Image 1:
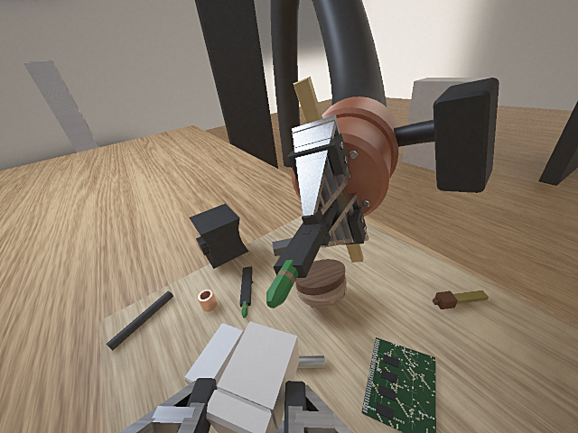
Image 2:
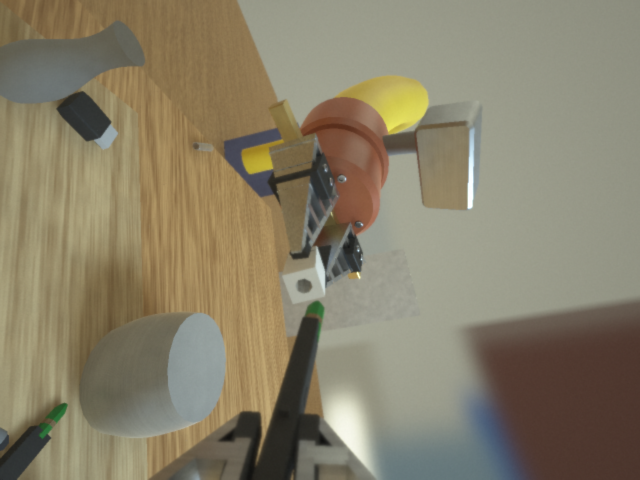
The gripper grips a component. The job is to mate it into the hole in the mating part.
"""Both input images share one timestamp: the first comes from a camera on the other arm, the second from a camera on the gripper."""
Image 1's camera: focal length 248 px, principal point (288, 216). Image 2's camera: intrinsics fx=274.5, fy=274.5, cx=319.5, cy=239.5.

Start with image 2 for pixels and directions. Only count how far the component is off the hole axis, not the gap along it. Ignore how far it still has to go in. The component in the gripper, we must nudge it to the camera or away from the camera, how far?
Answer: To the camera, 2.4 mm.
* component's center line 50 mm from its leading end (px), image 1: (313, 229)
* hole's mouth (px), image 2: (303, 286)
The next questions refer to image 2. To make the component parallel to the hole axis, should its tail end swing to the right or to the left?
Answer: right
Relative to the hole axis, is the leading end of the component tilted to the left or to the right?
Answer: right
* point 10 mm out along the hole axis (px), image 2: (302, 299)
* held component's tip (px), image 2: (317, 303)
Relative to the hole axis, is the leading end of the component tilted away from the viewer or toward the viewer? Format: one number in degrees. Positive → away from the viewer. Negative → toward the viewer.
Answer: -1
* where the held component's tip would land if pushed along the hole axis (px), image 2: (317, 292)
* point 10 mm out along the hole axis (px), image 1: (286, 313)
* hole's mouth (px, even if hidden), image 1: (275, 341)
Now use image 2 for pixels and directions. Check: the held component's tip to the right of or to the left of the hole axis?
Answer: right
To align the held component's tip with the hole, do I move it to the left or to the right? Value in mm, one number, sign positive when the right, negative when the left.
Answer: -6.3
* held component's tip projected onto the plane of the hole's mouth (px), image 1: (259, 328)
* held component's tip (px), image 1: (270, 304)
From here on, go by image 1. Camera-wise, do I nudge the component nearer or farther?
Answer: farther
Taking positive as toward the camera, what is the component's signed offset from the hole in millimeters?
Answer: +3.4 mm
